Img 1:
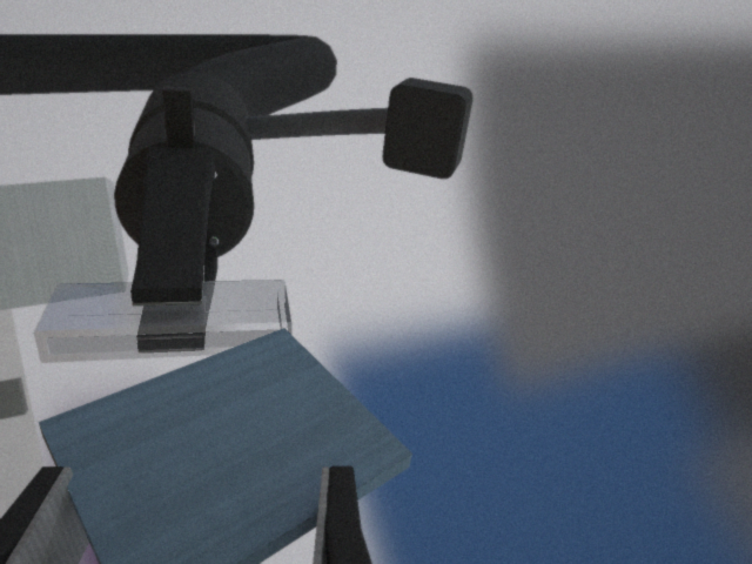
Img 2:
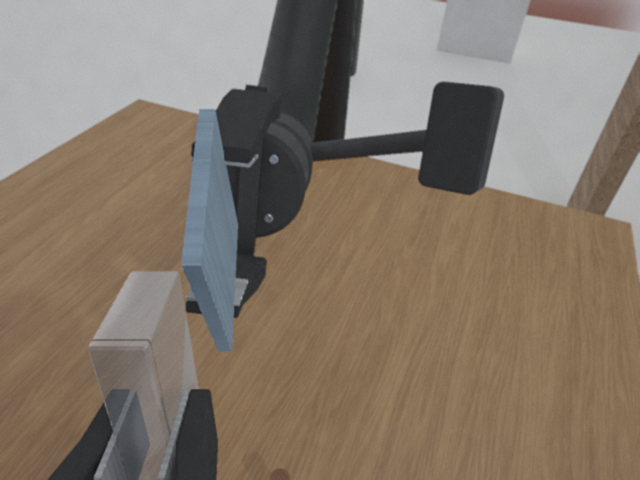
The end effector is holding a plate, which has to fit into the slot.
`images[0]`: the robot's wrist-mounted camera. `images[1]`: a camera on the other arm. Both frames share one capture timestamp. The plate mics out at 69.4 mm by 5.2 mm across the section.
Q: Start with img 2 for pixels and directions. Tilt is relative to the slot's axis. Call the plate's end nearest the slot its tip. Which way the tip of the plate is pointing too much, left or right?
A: It points too much to the right.
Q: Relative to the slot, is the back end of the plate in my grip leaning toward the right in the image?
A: No
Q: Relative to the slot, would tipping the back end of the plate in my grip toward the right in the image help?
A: Yes
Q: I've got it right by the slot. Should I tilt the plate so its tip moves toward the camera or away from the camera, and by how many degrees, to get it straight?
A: Tip toward the camera, 25.9°
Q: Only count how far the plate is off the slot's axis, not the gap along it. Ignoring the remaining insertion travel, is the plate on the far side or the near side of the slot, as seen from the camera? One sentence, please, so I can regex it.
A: It is on the near side.
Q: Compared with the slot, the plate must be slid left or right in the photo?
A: Left
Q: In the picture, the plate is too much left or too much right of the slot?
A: Too much right
